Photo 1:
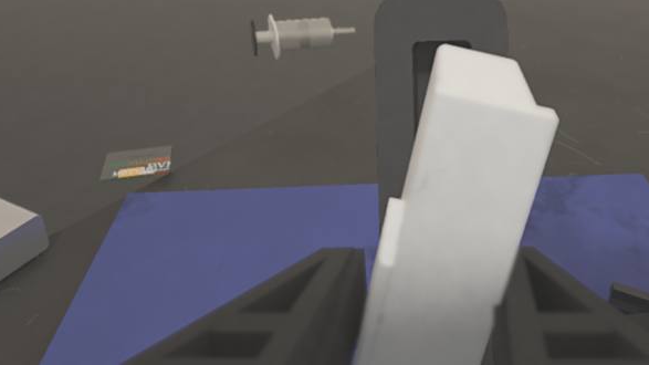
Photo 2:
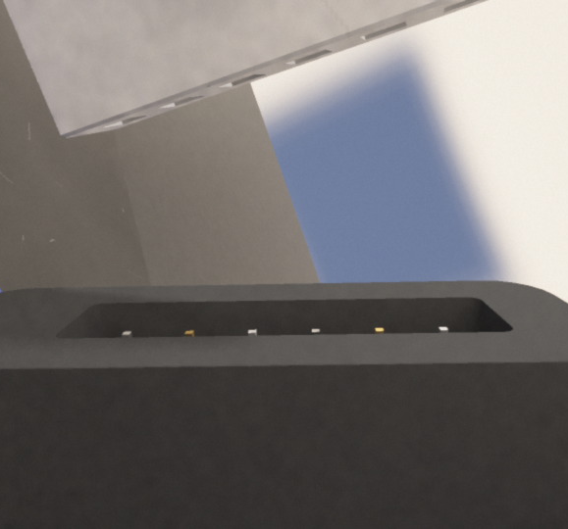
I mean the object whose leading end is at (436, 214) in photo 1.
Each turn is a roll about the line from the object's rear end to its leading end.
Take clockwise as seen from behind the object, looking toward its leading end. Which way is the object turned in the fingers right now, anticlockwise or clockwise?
clockwise

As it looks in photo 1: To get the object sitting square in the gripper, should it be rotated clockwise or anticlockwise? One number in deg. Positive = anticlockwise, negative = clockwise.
15

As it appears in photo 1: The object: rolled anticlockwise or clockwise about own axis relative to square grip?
clockwise
